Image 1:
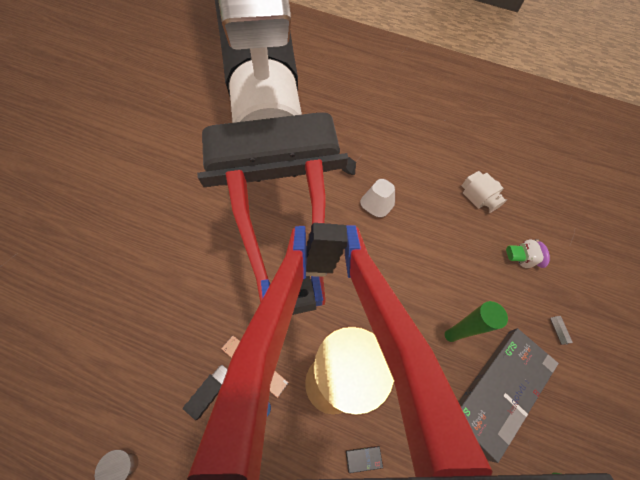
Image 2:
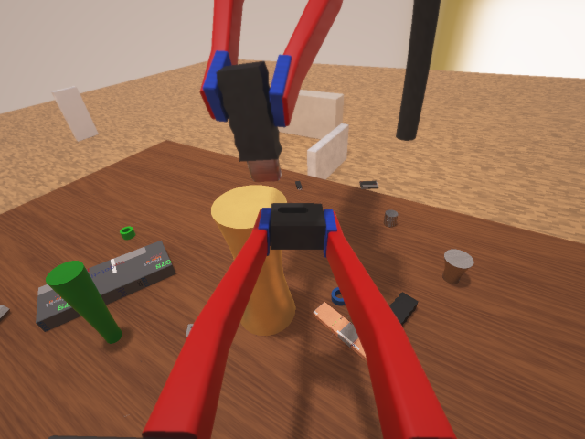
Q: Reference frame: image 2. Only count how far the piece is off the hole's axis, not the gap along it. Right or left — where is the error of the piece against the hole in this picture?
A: Left
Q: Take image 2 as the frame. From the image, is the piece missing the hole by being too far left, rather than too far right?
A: Yes
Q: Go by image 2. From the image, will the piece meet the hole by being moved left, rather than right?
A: No
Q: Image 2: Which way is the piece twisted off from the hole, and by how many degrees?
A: Clockwise, 11°
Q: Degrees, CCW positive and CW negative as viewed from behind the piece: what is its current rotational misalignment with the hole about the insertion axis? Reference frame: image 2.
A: -11°
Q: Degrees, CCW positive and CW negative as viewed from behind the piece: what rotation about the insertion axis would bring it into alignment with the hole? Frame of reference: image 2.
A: 11°
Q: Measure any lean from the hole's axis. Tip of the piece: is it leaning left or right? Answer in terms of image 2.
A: Right.
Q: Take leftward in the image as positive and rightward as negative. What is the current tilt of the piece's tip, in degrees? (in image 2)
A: -10°
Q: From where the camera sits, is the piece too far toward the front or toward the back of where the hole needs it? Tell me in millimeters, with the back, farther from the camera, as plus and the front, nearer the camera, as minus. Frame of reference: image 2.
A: -4.5 mm
